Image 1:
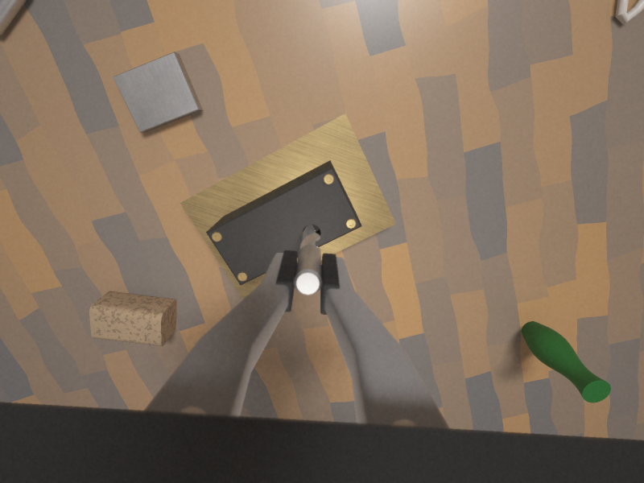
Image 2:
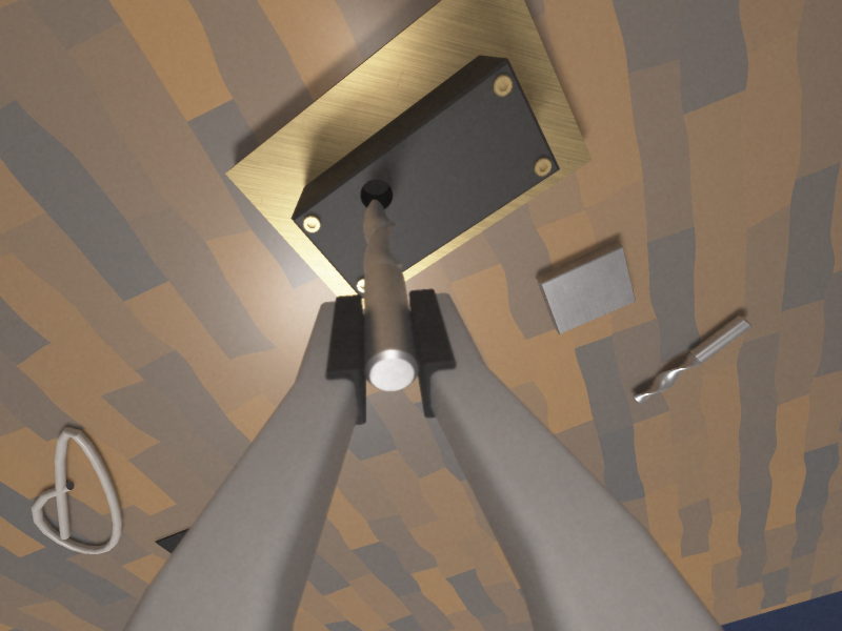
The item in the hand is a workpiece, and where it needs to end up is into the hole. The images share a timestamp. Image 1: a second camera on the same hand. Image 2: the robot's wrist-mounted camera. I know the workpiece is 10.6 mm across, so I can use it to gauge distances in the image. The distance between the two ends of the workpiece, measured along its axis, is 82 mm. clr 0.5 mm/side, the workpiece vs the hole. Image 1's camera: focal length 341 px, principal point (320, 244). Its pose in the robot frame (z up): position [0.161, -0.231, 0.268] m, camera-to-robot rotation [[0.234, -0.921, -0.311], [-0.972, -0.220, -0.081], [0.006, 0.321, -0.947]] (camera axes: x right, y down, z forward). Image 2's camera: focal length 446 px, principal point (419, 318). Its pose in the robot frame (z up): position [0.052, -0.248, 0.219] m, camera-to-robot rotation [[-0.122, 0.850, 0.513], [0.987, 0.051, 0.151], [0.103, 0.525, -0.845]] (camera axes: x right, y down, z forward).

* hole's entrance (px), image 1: (311, 233)
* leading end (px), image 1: (311, 232)
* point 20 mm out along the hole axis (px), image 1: (310, 243)
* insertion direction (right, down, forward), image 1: [-0.01, -0.32, 0.95]
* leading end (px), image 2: (378, 213)
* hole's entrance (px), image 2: (376, 195)
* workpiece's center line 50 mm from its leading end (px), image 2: (384, 289)
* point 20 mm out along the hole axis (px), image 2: (378, 213)
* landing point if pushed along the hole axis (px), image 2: (377, 204)
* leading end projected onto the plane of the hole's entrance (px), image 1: (311, 227)

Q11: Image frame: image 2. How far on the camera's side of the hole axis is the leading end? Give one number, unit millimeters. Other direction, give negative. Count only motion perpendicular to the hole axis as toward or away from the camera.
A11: -3.4

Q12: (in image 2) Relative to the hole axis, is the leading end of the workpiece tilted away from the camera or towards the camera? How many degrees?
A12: towards, 3.3 degrees

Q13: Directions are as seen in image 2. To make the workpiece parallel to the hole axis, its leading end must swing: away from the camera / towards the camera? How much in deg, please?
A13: away, 3.3 degrees
